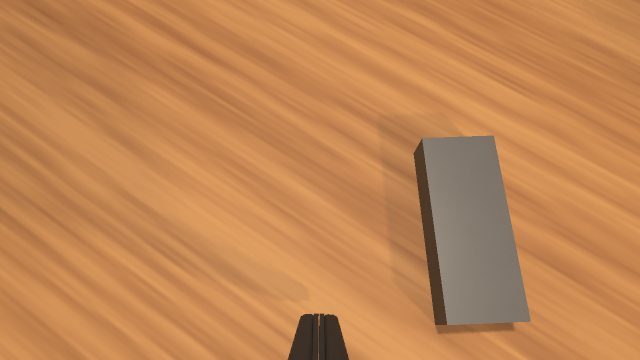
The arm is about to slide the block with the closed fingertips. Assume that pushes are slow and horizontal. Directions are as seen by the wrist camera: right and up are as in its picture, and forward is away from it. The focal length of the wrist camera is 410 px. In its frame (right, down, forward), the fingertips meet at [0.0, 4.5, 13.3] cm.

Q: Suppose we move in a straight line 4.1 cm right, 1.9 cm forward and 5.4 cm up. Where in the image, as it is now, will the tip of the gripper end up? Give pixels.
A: [429, 155]

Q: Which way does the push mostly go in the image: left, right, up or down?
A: up

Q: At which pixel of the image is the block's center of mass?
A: [465, 227]

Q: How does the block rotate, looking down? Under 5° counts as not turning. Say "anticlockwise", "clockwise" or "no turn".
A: clockwise

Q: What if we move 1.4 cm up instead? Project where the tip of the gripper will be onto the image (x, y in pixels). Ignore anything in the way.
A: [319, 275]

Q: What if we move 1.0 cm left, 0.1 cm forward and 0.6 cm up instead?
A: [289, 299]
